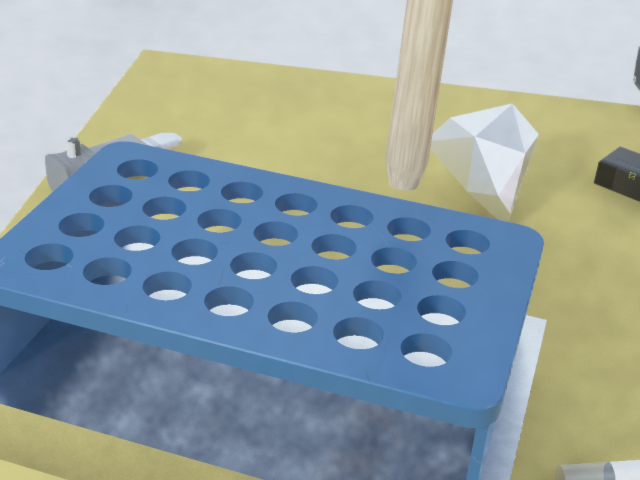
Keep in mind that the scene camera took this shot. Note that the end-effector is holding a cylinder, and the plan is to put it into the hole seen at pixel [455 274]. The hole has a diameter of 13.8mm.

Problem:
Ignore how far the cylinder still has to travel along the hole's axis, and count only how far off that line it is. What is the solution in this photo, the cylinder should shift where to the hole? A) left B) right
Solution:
B

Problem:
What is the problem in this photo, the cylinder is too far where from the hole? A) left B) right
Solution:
A

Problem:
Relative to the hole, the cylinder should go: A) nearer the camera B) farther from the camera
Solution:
A

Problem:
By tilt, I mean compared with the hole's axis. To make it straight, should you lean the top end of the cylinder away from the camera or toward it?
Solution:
toward

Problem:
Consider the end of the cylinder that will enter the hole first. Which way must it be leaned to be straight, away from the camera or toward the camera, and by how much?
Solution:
Away from the camera, 8°
